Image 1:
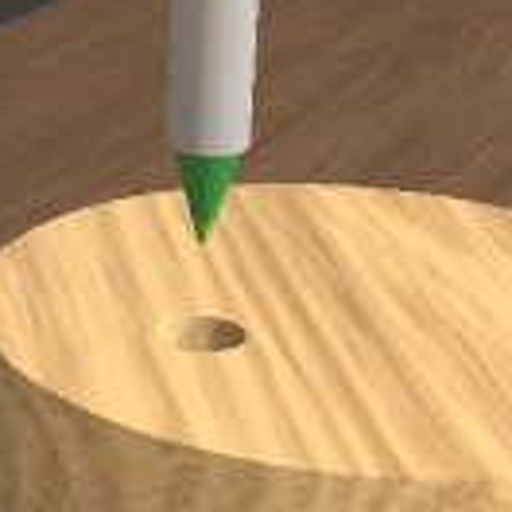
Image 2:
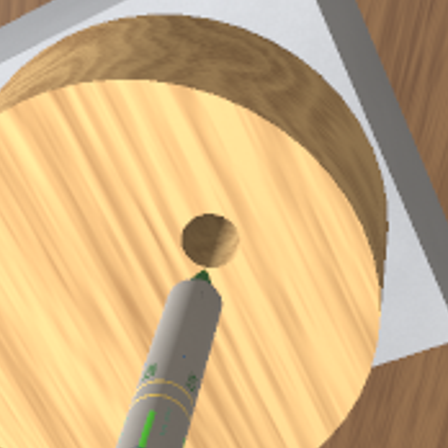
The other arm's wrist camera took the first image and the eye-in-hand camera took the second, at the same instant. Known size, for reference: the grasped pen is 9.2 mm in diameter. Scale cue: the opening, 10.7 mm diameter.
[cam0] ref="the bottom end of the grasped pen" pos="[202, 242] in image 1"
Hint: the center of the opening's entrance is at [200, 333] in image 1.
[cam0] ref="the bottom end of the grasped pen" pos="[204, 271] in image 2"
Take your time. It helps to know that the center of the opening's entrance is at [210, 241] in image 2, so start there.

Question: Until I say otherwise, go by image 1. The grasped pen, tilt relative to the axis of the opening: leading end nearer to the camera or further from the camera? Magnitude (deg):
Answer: 0°
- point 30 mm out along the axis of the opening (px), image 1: [215, 80]
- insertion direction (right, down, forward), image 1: [0.00, 0.93, 0.36]
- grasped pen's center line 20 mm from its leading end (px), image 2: [187, 327]
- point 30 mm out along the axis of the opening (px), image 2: [184, 322]
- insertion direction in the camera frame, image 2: [0.26, -0.58, 0.77]
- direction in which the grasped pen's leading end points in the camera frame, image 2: [0.25, -0.58, 0.77]
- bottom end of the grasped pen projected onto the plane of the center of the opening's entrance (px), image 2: [213, 243]
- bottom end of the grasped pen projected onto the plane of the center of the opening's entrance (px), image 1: [197, 331]
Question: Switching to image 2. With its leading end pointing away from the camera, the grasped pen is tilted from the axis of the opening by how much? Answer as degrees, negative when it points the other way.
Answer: 0
